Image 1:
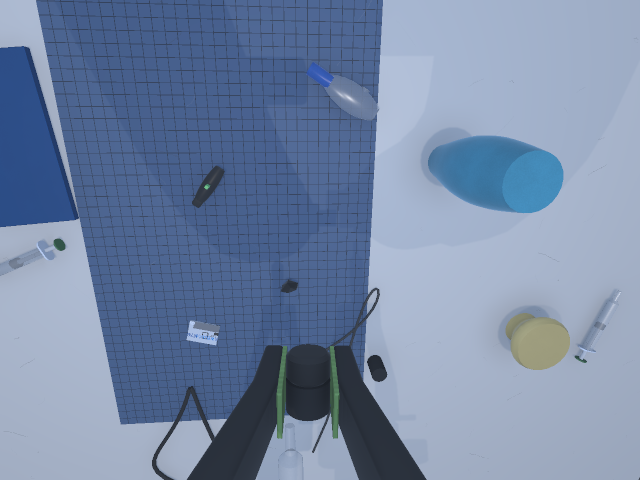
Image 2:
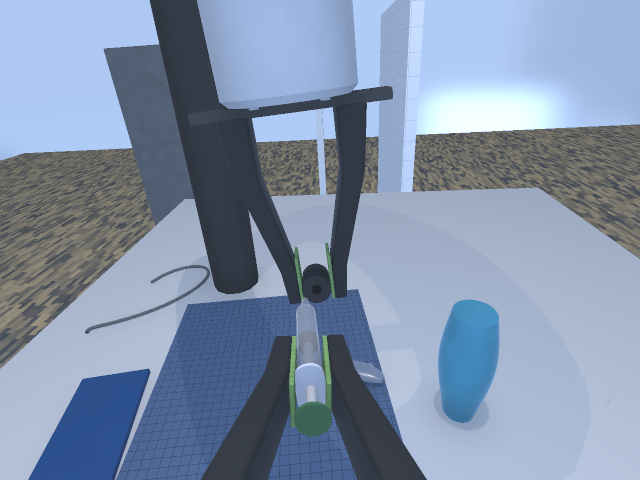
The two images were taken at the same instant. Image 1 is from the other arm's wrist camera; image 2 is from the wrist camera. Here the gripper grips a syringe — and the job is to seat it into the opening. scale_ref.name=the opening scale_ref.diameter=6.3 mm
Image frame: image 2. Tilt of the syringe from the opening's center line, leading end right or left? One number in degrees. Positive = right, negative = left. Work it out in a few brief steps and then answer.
Leading end at (304, 300)
50 mm back along its center line: (308, 347)
If it were straight, that would be at (304, 347)
The difference has a component of 3.5 px right
At about 2.25 px/mm, that's 3.5 / 2.25 = 1.6 mm
Its back end leans asin(1.6 / 50) = 2° that way, so its leading end points left
Final answer: -2
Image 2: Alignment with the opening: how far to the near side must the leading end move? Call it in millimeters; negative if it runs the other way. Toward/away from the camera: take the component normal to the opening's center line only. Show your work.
Image 2: leading end at (304, 300), opening at (316, 289)
Image 1: leading end at (289, 425), opening at (307, 408)
Let g be the gap along the axis, d the offset away from image 2's camera, and s the offset to the right in image 2
s ≈ -7.2 mm
In image 2 it looks 5.8 mm out along the axis: 0.39 g + 0.92 d + 0.04 s = 5.8
In image 1 it looks 6.3 mm out along the axis: 0.86 g - 0.5 d - 0.05 s = 6.3
Solving: g = 8.6 mm, d = 3.0 mm
Final answer: +3.0
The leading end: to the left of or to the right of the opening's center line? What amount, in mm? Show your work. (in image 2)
Leading end at (304, 300), opening at (316, 289)
Gap along the axis ≈ 8.6 mm
Pushed straight in, it lands at (305, 294)
Its miss has a component of 11.9 px left
Scale that way ≈ 1.66 px/mm
Offset = 11.9 / 1.66 = 7.2 mm
Final answer: Left, 7.2 mm
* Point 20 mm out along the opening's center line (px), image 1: (307, 455)
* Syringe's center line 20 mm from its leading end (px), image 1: (290, 471)
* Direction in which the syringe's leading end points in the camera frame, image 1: [-0.02, -1.00, -0.08]
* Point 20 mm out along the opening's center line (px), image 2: (317, 303)
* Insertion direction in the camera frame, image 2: [-0.03, -0.25, 0.97]
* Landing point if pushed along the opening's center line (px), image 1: (289, 405)
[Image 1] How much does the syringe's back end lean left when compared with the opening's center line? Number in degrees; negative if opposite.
-2
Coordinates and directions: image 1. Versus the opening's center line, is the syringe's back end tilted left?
No
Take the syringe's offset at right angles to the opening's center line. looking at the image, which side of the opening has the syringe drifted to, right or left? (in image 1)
left
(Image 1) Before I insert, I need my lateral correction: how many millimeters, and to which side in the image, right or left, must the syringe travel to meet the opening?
7.4 mm, right
